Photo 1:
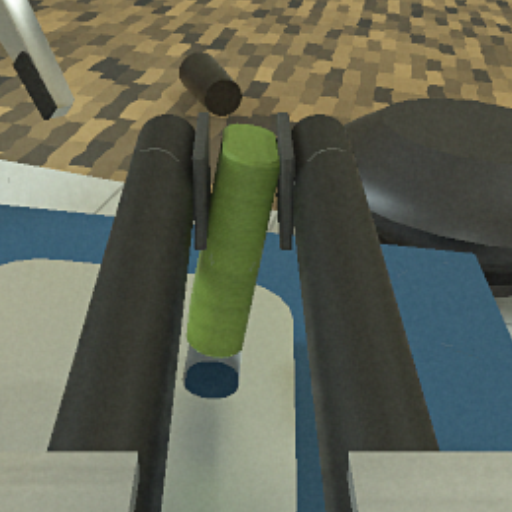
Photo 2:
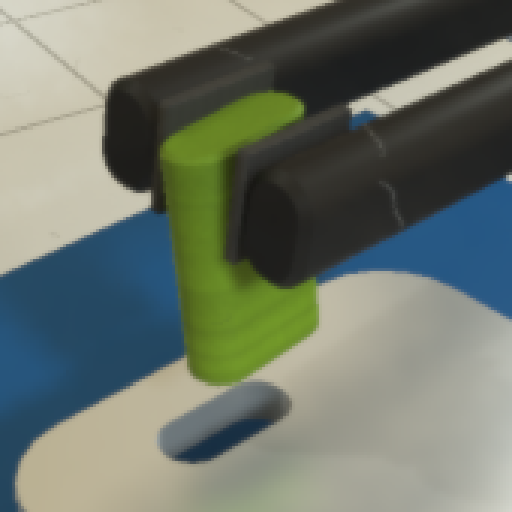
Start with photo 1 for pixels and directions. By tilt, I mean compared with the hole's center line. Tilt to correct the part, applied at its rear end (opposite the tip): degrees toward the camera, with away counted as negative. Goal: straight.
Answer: 3°
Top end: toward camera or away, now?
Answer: away
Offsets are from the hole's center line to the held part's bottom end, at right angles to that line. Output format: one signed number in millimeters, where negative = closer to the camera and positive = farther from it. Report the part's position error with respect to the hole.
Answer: -4.5
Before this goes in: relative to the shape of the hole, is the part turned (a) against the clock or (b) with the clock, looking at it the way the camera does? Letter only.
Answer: a
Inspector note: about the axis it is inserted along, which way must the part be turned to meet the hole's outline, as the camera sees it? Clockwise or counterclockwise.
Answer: clockwise
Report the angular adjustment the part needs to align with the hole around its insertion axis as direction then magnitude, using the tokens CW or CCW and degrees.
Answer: CW 3
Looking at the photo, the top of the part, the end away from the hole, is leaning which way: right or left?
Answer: right
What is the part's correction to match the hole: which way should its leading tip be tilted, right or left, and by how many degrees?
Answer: Right, 6 degrees
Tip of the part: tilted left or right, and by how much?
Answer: Left by 6°
